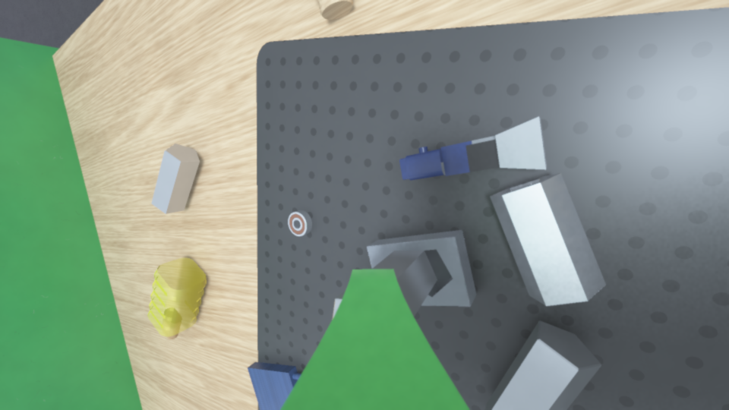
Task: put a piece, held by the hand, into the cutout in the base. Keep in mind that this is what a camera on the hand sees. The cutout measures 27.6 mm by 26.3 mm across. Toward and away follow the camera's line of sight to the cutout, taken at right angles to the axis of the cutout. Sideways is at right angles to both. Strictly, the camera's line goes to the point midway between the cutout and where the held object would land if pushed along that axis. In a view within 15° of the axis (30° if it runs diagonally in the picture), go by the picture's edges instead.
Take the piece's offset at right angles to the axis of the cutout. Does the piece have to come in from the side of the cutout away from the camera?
Yes

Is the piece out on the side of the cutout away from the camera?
Yes

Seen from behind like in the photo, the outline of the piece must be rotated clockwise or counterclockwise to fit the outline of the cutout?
counterclockwise

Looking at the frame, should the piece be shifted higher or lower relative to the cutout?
Lower

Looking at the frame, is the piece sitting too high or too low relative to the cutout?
Too high

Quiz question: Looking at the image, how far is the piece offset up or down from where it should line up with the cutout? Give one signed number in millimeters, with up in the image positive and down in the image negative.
+6 mm

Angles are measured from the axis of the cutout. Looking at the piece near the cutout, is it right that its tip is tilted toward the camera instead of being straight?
No

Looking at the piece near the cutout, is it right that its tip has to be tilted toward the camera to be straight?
Yes
